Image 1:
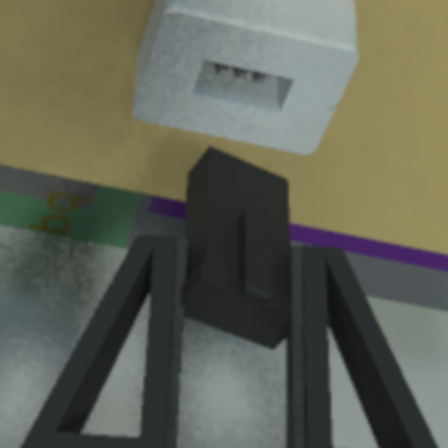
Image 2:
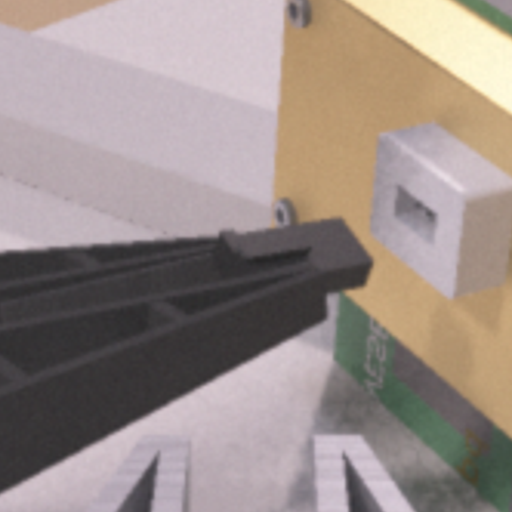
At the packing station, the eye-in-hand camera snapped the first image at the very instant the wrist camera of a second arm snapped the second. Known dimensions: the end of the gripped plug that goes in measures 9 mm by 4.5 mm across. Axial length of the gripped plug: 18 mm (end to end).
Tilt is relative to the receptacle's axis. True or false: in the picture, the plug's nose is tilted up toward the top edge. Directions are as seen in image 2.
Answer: False
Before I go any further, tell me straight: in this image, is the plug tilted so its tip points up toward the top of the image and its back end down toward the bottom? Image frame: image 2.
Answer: No
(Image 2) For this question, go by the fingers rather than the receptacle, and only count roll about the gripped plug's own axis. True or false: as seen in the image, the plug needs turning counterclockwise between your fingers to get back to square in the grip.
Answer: True
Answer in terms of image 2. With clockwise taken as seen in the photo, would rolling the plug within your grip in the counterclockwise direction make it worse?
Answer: No
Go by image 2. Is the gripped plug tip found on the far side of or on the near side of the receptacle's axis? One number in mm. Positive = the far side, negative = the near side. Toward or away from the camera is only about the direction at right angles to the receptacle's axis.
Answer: 1
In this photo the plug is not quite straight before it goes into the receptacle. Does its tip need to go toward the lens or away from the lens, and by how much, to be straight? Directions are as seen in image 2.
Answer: Toward the lens, 2.3°
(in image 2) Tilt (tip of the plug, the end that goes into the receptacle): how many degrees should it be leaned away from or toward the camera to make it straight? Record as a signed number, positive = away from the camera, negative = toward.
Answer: -2.3°
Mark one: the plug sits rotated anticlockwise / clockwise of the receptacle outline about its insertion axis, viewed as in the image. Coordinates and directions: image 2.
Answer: clockwise
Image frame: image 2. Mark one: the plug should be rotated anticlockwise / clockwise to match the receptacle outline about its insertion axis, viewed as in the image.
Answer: anticlockwise
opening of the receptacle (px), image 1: (242, 86)
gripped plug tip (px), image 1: (237, 174)
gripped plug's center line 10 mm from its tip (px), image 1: (237, 248)
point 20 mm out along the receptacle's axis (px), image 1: (239, 237)
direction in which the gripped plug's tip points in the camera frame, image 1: [0.02, -0.66, 0.75]
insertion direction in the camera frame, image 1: [0.04, -0.71, 0.70]
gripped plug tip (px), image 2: (355, 251)
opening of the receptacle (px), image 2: (415, 215)
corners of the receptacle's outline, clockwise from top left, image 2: (397, 183), (437, 214), (433, 247), (393, 216)
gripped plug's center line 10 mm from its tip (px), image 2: (289, 262)
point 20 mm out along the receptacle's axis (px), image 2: (285, 246)
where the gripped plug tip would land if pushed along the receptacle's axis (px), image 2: (415, 236)
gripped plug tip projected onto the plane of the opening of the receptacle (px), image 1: (239, 107)
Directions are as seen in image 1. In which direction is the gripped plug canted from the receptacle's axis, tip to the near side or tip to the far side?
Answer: far side
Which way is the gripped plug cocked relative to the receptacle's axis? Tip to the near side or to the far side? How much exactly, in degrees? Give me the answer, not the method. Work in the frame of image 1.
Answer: far side, 3.8 deg
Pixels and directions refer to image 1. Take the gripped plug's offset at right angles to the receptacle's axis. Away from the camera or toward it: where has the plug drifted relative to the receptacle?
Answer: Away from it
